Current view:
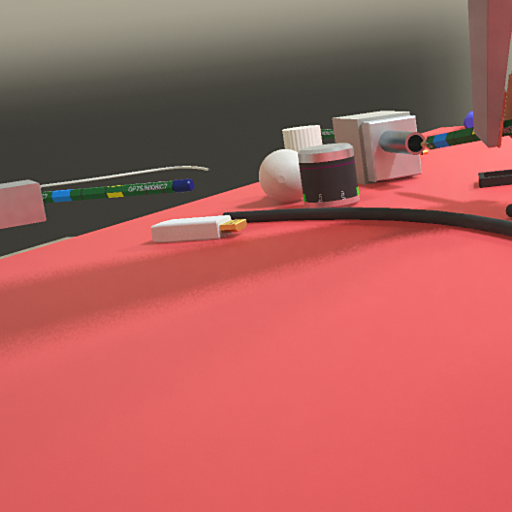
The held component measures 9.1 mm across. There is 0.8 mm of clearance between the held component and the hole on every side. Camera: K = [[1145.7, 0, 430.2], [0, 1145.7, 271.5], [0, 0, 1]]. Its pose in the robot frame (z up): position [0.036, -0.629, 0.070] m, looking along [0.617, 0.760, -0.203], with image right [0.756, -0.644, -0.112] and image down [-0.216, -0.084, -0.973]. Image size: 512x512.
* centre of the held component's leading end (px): [419, 145]
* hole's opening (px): [415, 143]
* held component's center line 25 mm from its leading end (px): [439, 141]
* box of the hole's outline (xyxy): [407, 134, 423, 152]
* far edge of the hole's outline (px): [423, 144]
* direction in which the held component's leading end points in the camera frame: [-0.46, -0.01, 0.89]
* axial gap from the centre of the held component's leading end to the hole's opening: 15.9 mm
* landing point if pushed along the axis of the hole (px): [408, 144]
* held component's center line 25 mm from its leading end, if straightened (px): [438, 146]
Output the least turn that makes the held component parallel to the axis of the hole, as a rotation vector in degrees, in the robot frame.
[7, -2, -3]
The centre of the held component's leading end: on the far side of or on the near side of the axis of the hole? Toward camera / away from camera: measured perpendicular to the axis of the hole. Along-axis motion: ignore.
near side
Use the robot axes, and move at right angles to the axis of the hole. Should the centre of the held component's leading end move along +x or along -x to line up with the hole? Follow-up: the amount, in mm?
4.4 mm +x
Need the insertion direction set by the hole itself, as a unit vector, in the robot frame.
[0.25, 0.97, 0.00]
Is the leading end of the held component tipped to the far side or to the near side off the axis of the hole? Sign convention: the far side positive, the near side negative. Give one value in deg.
-1.2
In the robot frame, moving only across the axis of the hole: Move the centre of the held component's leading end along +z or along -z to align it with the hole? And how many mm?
0.4 mm -z
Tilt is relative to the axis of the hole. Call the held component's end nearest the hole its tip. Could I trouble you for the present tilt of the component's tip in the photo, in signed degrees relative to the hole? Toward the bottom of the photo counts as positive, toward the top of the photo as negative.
+7.2°
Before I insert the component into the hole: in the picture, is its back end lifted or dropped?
Lifted
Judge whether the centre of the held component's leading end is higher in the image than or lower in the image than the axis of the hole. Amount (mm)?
0.6 mm lower
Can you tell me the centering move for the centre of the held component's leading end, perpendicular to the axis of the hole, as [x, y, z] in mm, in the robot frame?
[4.4, -1.1, -0.4]
